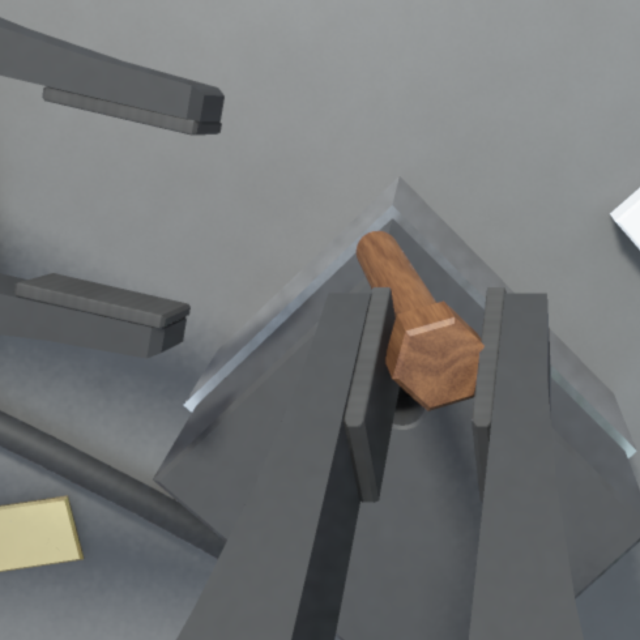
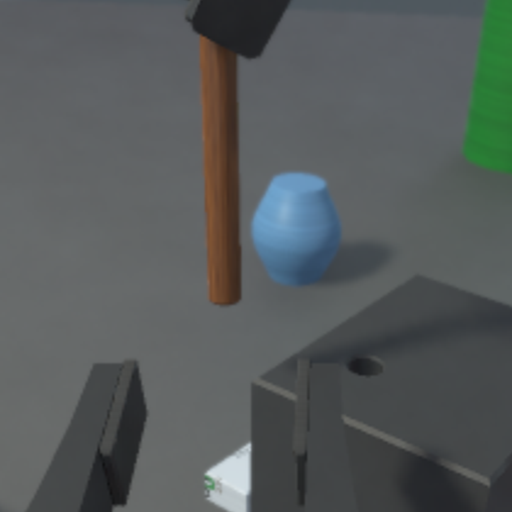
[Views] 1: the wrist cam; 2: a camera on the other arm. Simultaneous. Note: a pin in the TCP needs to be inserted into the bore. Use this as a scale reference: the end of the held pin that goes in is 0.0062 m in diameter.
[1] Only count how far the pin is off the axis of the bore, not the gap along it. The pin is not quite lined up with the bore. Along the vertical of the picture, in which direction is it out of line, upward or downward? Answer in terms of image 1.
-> Upward

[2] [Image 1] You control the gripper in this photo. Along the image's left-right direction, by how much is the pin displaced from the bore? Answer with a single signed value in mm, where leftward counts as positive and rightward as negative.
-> +1.6 mm

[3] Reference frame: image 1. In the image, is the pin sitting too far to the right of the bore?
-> No

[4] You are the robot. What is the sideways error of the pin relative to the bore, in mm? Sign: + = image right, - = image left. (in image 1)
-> -1.6 mm

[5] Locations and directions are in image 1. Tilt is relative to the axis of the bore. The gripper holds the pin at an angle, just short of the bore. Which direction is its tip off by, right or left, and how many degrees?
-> Left, 9.1 degrees

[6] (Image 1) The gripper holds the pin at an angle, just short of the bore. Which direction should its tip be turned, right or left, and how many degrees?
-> Right, 9.1 degrees

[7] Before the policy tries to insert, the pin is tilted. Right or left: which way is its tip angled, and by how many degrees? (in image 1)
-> Left, 9.1 degrees
